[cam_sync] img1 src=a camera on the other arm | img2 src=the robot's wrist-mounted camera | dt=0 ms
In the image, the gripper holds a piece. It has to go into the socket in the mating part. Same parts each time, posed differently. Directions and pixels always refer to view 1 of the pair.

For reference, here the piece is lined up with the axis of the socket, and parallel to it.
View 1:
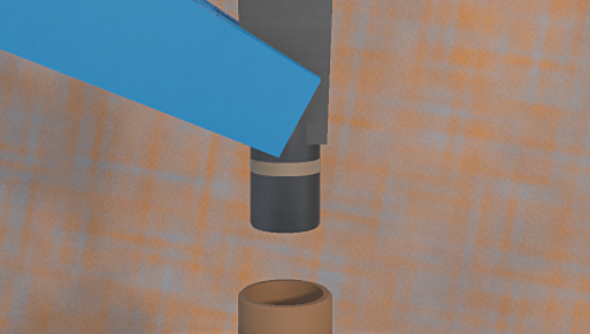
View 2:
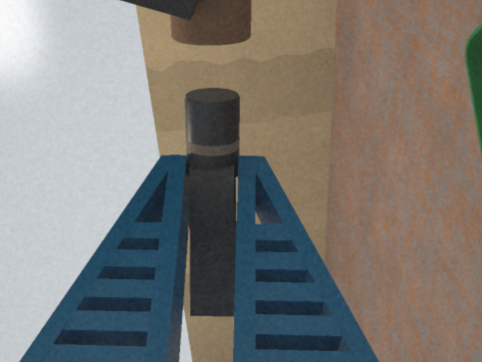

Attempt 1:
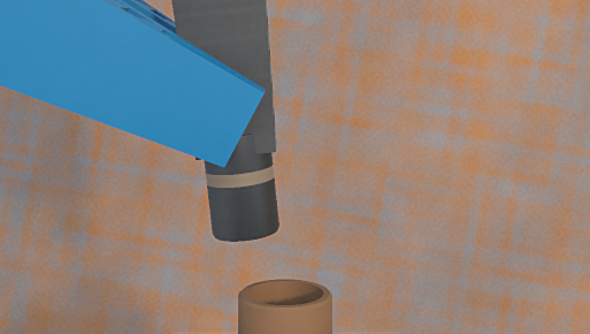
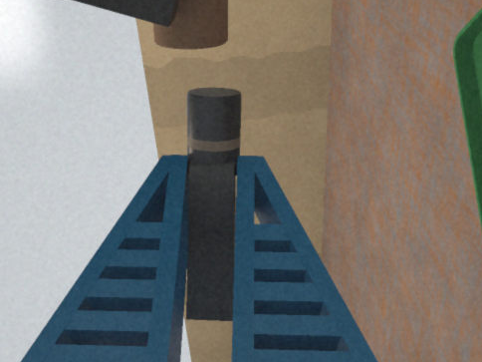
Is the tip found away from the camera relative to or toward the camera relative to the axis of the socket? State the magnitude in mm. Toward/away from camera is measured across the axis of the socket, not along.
Away, 4.7 mm

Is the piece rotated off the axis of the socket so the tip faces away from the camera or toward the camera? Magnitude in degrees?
Away, 1 degree

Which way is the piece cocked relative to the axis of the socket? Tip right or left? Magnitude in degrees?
Right, 6 degrees
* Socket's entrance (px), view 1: (285, 292)

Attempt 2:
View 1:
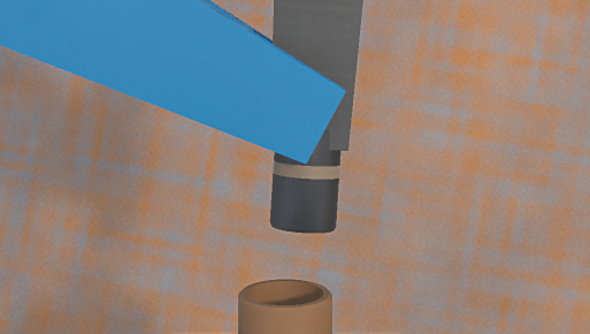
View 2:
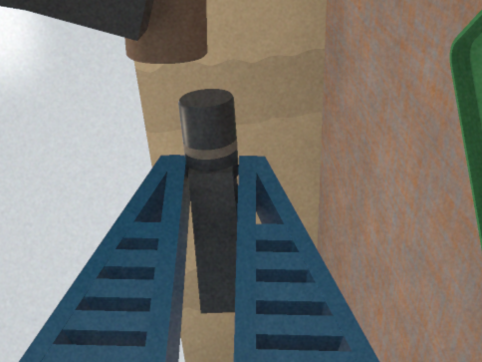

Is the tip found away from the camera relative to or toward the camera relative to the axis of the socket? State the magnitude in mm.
Away, 6.3 mm

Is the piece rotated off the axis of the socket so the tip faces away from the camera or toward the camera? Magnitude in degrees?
Toward, 4 degrees

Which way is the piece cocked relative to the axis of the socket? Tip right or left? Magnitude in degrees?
Left, 4 degrees
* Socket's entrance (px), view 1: (285, 292)
